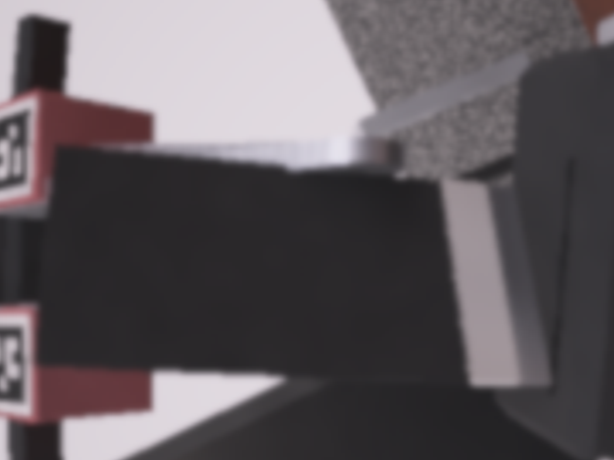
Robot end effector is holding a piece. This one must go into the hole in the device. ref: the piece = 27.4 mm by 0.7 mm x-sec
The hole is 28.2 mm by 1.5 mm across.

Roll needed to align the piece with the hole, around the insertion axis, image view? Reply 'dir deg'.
cw 36.3

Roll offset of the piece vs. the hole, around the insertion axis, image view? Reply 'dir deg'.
ccw 36.3

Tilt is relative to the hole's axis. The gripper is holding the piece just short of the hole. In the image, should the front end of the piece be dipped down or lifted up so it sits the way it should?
up

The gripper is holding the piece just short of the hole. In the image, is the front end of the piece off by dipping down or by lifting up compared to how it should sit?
down

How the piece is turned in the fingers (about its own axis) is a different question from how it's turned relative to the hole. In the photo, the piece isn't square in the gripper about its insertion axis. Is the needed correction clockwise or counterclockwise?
Clockwise

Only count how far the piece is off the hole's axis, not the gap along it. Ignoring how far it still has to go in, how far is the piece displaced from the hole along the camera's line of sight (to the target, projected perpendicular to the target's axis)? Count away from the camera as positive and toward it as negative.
+3.8 mm

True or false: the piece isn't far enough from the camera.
False

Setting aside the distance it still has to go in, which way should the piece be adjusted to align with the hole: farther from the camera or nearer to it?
Nearer
